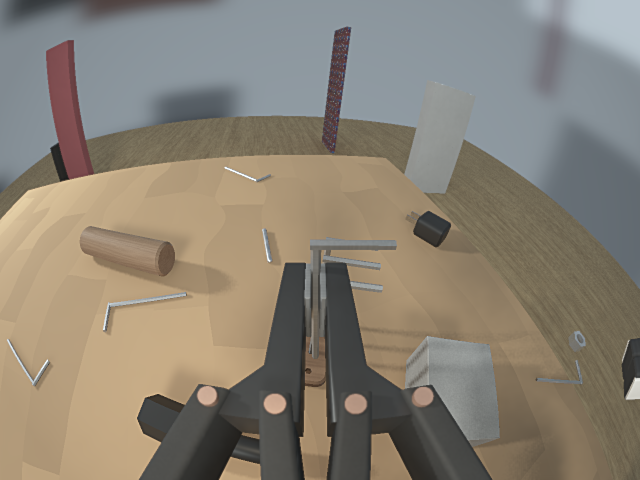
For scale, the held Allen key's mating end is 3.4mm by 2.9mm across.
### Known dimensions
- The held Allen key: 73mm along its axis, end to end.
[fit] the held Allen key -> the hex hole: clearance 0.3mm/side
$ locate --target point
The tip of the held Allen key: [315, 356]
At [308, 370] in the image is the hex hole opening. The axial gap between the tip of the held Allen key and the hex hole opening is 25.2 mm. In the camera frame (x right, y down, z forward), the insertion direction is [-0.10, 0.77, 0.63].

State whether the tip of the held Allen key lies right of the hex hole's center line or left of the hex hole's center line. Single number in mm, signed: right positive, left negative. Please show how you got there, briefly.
Tip at [315, 356], hex hole at [308, 370]
Gap along the axis ≈ 25.2 mm
Pushed straight in, it lands at [311, 373]
Its miss has a component of 3.7 px right
Scale that way ≈ 1.7 px/mm
Offset = 3.7 / 1.7 = 2.2 mm
=> +2.2

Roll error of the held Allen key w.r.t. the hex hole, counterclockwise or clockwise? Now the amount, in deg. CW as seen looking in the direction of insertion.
Hard to tell from this view: probably between 16° clockwise and 29° counterclockwise. A closer look or another angle would help.

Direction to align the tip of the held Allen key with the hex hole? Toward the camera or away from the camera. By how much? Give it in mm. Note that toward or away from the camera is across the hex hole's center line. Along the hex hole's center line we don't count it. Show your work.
Tip at [315, 356], hex hole at [308, 370]
Gap along the axis ≈ 25.2 mm
Pushed straight in, it lands at [311, 373]
Its miss has a component of 2.2 px toward the camera
Scale that way ≈ 1.51 px/mm
Offset = 2.2 / 1.51 = 1.5 mm
=> away, 1.5 mm

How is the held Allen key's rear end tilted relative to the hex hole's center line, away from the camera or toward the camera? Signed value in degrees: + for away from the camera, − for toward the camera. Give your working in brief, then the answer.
If it were straight, the held Allen key would be seen about 25° from end-on
It's seen about 28° from end-on
Its rear end leans 28 - 25 = 3° away from the camera, so its tip points toward the camera
=> +3

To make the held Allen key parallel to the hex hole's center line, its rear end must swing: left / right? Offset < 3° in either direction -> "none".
right

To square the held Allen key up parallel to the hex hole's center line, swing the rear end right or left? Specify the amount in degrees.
right, 5°
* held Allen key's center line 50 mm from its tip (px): [315, 291]
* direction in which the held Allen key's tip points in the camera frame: [-0.01, 0.81, 0.59]
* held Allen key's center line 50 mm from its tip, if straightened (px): [327, 297]
